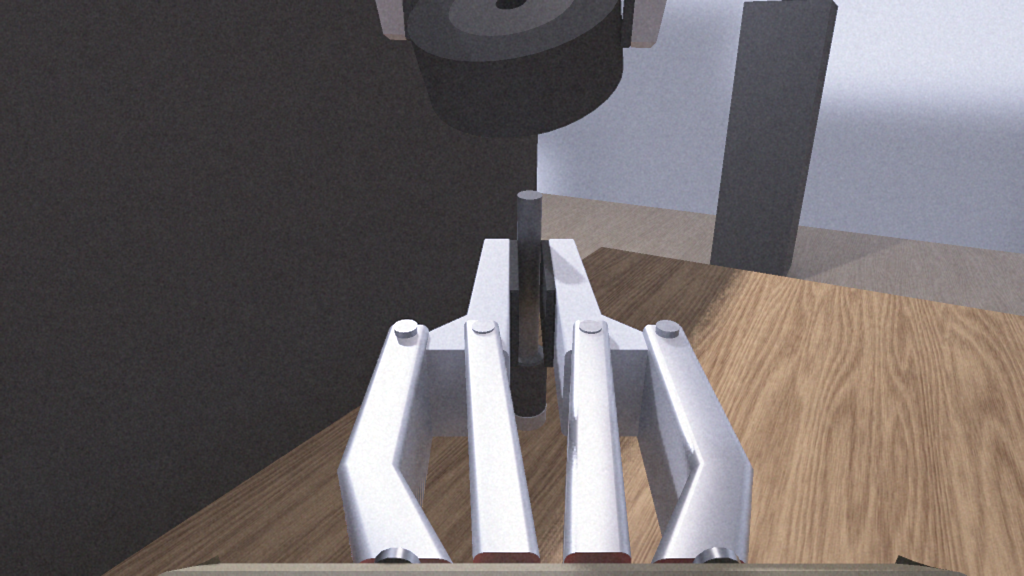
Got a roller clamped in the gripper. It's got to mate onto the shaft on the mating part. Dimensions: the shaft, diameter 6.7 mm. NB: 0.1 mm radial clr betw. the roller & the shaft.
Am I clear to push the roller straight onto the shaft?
No. Swing the roller's rear end 9 degrees to the right and 21 degrees further from the camera, pivoting on its leading end. Move the roller 1.6 mm to the right and 1.3 mm further from the camera. Then guide it straight on.
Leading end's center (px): [525, 79]
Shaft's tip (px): [529, 194]
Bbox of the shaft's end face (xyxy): [517, 190, 542, 199]
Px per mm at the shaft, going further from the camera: 1.3
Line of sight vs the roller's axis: 59 degrees
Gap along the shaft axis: 29.9 mm
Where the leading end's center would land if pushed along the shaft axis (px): [523, 196]
